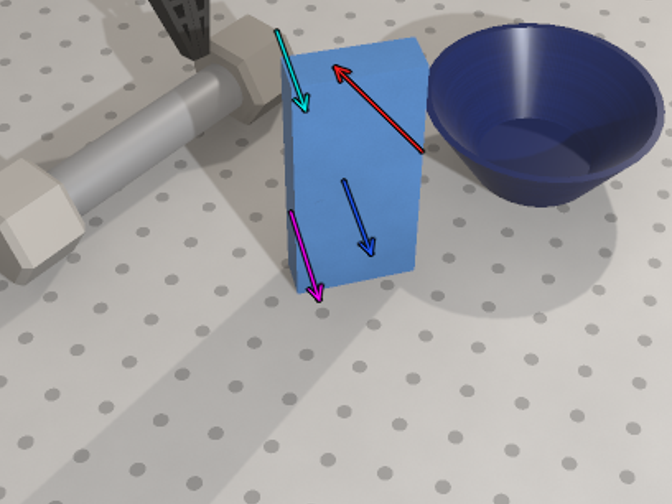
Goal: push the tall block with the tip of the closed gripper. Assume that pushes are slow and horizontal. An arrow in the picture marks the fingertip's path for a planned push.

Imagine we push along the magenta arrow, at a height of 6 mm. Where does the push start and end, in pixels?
From (290, 211) to (318, 299)

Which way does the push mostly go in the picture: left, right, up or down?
down

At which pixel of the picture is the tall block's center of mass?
(353, 172)

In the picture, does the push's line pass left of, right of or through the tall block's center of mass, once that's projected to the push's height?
Left of it

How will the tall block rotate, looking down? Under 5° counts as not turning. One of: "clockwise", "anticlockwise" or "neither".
anticlockwise
